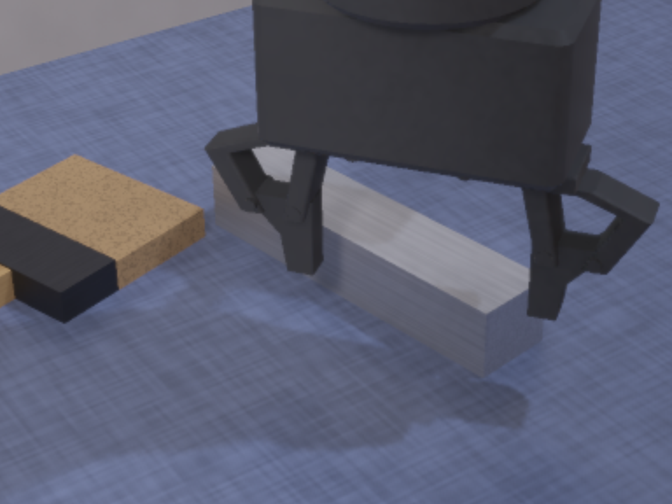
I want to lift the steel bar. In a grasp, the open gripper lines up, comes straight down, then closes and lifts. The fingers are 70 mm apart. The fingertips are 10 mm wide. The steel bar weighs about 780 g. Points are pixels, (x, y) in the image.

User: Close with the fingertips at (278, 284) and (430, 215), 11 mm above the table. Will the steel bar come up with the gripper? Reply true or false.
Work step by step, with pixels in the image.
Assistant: Way in: clear.
The fingers overlap it by 14 mm from their tips.
Width at the pads: 30 mm
Once gripped, the pads press on it about 5° from head-on.
Weight: about 780 g
Center of mass: (369, 249), 4 mm horizontally from the middle of where it's gripped
The pads can hold that.
Answer: true
